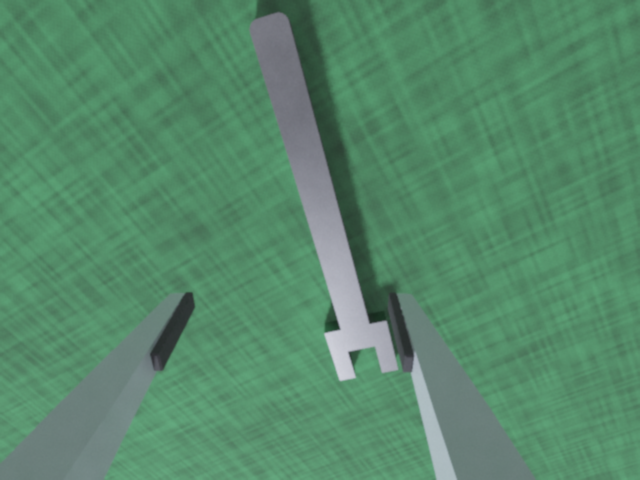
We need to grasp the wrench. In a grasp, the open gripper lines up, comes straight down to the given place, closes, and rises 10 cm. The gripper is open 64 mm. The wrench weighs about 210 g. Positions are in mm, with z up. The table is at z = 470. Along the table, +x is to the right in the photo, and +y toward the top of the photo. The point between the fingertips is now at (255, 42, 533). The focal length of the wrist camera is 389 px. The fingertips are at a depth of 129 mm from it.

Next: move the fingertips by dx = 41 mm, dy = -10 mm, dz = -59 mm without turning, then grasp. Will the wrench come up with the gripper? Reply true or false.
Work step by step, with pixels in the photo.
Open fingertips: (320, 245) and (455, 245)
Their height above the table: 4 mm
Way in: a finger hits the wrench at (319, 244).
Answer: false

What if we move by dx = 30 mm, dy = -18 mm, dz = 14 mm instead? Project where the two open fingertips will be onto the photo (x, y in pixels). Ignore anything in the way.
(282, 371) and (485, 373)

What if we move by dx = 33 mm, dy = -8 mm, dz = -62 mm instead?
(304, 240) and (437, 240)

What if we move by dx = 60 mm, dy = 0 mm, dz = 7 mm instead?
(377, 312) and (583, 313)

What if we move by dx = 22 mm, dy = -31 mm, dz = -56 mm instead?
(281, 287) and (411, 287)
